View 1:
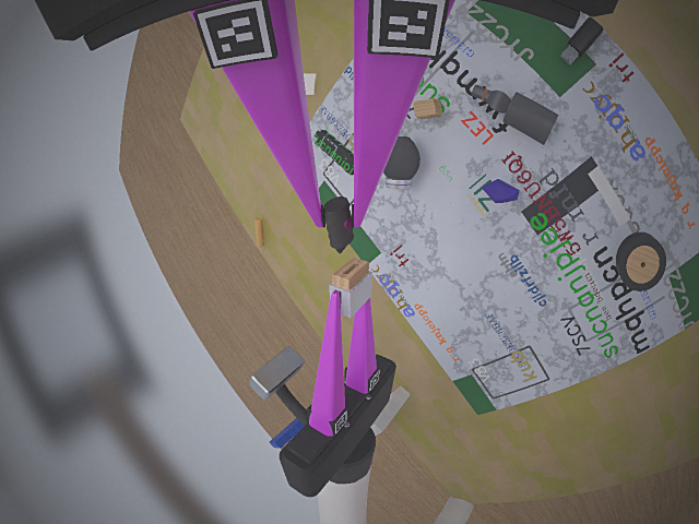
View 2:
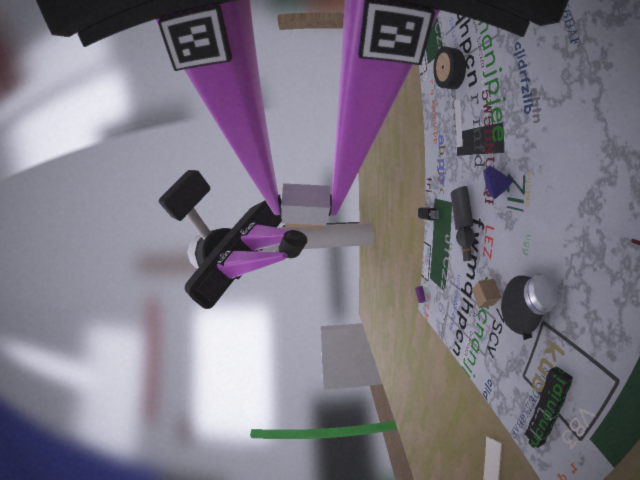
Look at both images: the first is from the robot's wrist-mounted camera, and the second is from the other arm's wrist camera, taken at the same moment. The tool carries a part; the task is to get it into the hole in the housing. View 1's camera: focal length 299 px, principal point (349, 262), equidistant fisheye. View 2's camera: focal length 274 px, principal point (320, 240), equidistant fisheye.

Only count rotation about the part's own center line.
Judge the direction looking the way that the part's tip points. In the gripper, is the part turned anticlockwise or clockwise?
clockwise
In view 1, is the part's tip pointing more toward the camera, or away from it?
away
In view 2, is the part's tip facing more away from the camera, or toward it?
toward
